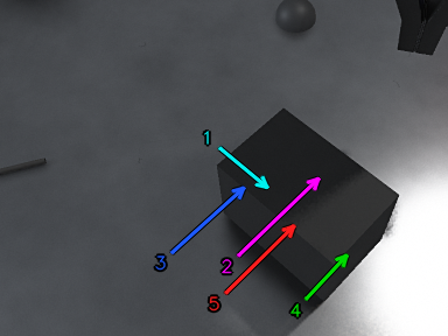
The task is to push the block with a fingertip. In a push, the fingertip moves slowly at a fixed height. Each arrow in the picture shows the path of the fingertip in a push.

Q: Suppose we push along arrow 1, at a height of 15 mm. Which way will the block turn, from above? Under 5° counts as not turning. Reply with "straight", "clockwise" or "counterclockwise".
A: straight
